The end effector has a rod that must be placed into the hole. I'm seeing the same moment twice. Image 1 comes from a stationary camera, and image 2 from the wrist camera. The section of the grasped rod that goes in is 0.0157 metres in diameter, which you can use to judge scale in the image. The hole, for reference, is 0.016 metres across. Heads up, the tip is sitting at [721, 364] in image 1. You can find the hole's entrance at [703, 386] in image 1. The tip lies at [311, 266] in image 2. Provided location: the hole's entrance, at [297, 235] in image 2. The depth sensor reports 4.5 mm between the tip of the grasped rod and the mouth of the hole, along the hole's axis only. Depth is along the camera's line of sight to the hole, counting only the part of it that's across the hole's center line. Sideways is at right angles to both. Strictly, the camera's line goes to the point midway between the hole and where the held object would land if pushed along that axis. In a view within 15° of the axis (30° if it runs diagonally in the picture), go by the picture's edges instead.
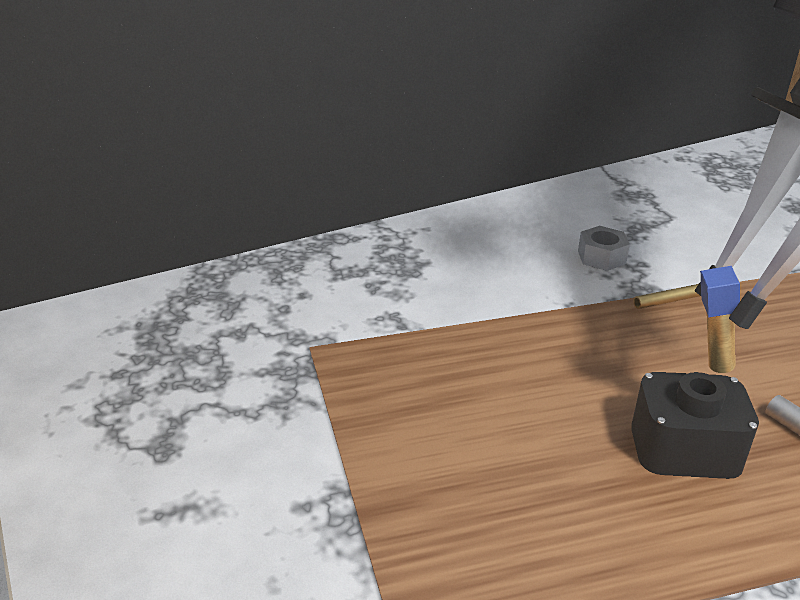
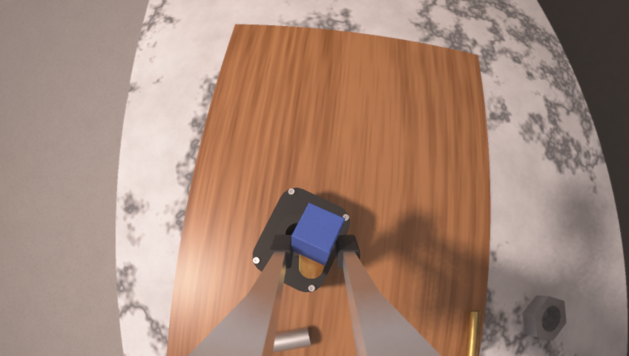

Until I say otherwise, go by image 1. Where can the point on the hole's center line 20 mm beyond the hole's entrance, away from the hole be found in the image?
[710, 361]

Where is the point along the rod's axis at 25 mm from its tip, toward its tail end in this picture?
[721, 334]

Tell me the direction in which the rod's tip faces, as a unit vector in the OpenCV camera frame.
[0.24, 0.78, 0.58]

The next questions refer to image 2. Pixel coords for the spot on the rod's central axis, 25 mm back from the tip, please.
[313, 255]

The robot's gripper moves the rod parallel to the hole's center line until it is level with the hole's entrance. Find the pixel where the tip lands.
[311, 266]

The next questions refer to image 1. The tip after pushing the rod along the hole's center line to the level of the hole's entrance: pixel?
[720, 370]

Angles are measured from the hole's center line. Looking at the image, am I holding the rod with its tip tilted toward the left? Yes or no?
No

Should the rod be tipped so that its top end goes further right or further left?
right

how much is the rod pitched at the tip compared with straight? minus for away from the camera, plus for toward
-8.7°

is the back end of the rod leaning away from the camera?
no

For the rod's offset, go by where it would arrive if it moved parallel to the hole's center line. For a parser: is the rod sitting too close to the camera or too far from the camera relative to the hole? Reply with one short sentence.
It is too far from the camera.

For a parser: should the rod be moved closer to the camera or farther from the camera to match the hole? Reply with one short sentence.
It should be moved closer to the camera.

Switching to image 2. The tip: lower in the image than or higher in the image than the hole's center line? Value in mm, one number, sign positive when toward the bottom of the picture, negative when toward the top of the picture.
20.7

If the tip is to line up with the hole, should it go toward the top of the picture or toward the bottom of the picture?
up
